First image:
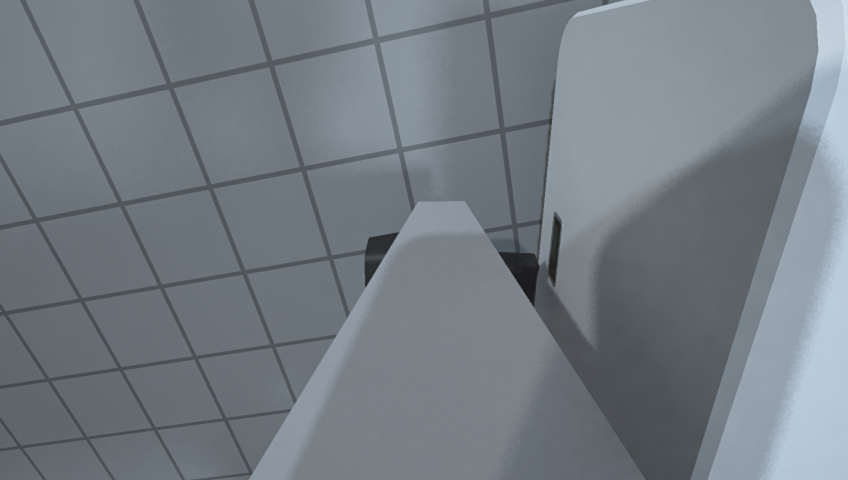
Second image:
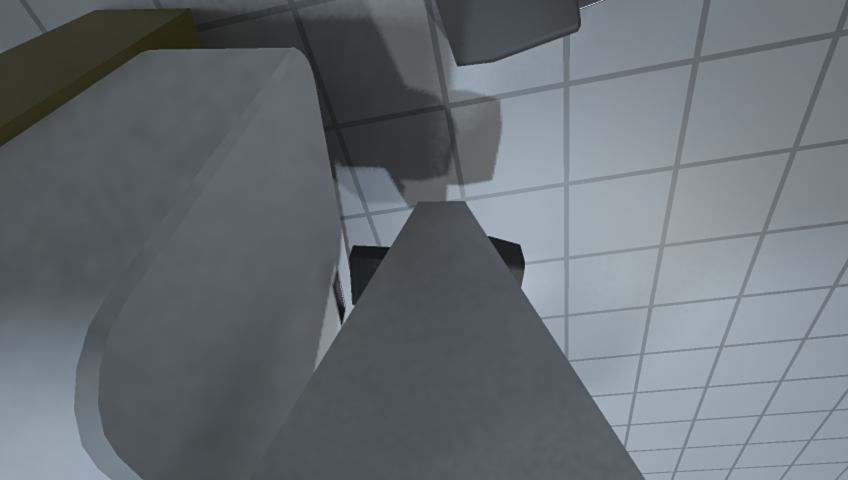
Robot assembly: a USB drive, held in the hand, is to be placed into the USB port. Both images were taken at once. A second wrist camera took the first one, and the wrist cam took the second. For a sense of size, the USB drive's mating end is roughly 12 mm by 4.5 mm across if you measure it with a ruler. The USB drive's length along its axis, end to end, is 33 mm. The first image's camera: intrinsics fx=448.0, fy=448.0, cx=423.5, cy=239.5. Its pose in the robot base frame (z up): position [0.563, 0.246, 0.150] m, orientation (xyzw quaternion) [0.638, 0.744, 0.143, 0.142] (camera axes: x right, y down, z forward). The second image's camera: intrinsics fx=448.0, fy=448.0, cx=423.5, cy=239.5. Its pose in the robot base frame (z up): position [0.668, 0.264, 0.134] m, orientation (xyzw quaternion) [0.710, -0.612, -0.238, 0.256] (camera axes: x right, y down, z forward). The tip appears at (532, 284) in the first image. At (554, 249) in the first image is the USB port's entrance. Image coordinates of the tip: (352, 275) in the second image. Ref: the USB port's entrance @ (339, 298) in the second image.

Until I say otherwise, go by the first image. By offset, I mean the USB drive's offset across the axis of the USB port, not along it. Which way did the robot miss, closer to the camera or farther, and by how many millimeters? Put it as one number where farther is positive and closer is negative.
+2.8 mm
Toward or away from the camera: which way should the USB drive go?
Toward the camera
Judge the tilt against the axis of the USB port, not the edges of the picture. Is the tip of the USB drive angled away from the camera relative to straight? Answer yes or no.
yes
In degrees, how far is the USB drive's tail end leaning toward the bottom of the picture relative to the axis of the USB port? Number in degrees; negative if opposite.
-2
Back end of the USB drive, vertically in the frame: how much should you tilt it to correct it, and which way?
2°, down
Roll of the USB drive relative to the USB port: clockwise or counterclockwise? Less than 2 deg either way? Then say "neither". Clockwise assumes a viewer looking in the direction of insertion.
clockwise
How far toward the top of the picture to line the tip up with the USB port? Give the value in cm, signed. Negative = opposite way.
0.68
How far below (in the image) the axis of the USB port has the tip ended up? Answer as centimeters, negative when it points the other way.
0.68
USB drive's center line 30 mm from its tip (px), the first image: (382, 277)
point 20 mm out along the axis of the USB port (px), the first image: (451, 249)
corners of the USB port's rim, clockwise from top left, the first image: (554, 214), (561, 224), (554, 283), (548, 272)
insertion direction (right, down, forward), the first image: [1.00, 0.00, -0.03]
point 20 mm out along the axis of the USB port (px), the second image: (433, 298)
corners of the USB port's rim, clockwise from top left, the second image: (336, 269), (345, 308), (341, 326), (332, 286)
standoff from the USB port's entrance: 0.38 cm
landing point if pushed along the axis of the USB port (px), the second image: (333, 275)
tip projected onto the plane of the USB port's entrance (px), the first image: (551, 284)
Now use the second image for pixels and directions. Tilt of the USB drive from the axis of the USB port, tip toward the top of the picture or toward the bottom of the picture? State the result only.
up
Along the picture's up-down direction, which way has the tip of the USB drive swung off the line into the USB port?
Upward
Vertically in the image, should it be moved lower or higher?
Lower
